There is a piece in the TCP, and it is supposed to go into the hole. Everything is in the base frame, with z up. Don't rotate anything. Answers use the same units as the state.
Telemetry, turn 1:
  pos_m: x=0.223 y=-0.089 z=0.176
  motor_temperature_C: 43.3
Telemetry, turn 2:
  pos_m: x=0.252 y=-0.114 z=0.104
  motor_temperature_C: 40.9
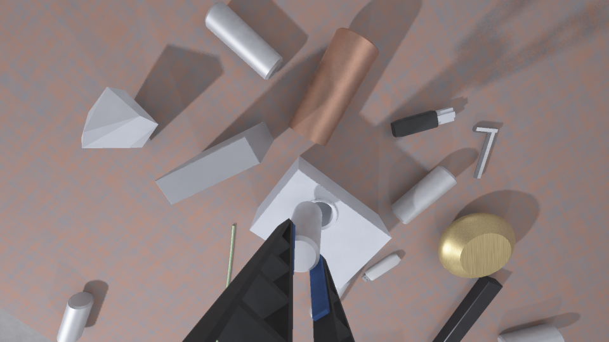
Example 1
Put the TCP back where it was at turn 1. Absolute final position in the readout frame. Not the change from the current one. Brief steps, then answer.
Now at x=0.252 y=-0.114 z=0.104
Move by x=-0.029 y=0.025 z=0.072
x: 0.252 - 0.029 = 0.223
y: -0.114 + 0.025 = -0.089
z: 0.104 + 0.072 = 0.176
Answer: x=0.223 y=-0.089 z=0.176

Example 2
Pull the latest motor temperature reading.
40.9 C

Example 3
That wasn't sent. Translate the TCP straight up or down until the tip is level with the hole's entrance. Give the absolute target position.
x=0.252 y=-0.114 z=0.093
